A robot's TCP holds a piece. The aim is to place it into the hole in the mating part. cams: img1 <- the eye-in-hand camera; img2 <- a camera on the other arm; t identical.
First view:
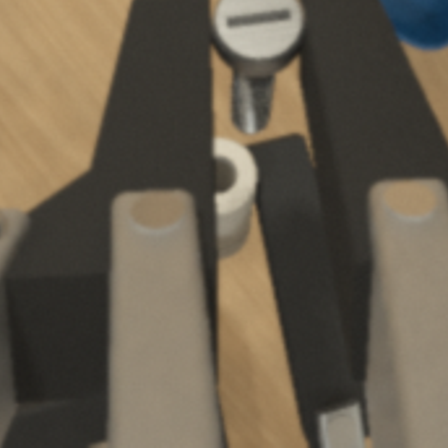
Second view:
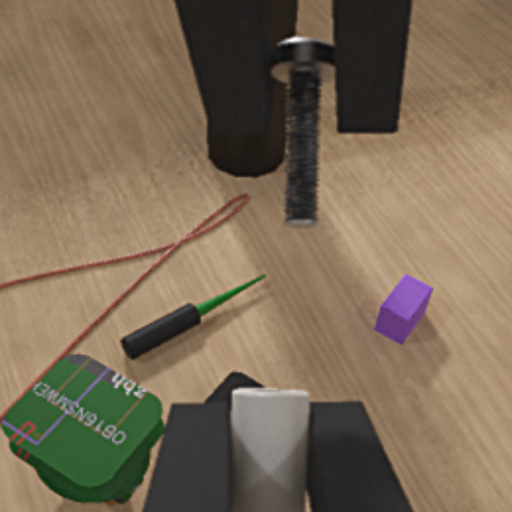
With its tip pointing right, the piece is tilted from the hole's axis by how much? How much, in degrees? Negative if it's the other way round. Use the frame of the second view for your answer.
0

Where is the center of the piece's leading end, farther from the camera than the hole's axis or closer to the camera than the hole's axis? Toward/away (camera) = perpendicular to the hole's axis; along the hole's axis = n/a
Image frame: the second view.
closer

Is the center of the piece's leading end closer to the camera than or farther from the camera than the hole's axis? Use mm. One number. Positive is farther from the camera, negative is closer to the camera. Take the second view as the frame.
-1.5

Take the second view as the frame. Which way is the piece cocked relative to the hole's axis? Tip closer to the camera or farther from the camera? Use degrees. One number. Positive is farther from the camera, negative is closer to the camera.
0

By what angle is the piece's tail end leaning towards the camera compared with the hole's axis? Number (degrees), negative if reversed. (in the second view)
0
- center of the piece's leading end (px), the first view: (250, 115)
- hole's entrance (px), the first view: (218, 174)
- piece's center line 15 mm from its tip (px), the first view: (254, 71)
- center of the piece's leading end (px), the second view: (300, 225)
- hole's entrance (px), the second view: (270, 391)
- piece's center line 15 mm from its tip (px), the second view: (303, 136)
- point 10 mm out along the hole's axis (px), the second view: (272, 329)
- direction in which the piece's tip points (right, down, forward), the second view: [-0.03, 0.99, -0.10]
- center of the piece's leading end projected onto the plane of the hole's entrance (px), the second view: (296, 392)
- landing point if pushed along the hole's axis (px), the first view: (244, 179)
